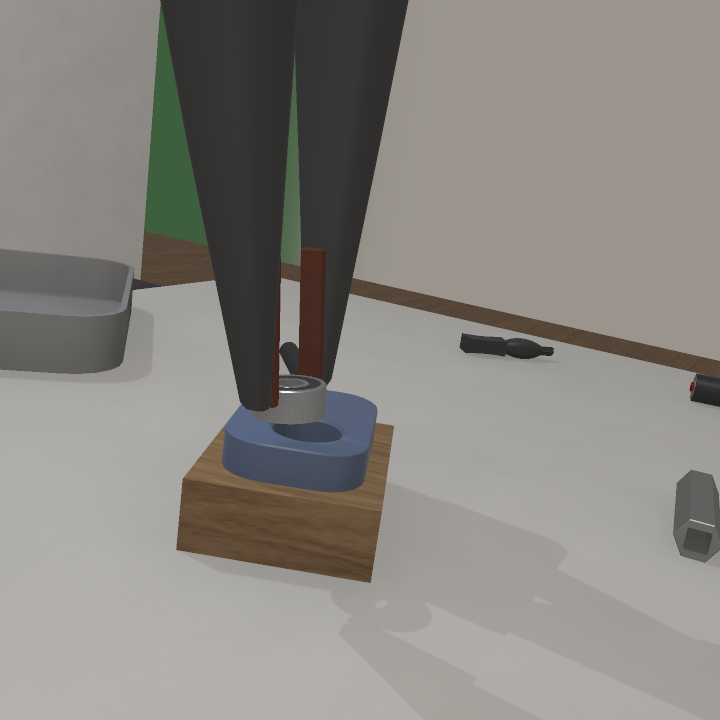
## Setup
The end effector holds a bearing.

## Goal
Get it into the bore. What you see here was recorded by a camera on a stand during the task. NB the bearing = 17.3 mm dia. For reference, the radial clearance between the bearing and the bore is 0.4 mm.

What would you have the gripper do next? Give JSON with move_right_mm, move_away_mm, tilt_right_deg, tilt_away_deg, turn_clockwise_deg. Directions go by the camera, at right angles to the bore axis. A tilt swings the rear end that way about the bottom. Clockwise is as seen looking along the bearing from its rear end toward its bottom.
{"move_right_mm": 5.0, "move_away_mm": 15.3, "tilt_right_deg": 6, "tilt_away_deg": -3, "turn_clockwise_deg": 0}
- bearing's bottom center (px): (289, 413)
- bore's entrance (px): (307, 428)
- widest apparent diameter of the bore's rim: 70 px
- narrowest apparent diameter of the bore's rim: 24 px
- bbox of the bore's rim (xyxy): [272, 416, 342, 441]
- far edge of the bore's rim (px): (308, 417)
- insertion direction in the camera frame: [-0.14, 0.96, 0.25]
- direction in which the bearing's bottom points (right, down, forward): [-0.04, 0.98, 0.21]
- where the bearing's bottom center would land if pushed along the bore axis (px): (285, 447)
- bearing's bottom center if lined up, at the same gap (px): (311, 397)
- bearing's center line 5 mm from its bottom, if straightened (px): (291, 393)
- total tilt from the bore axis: 6 degrees
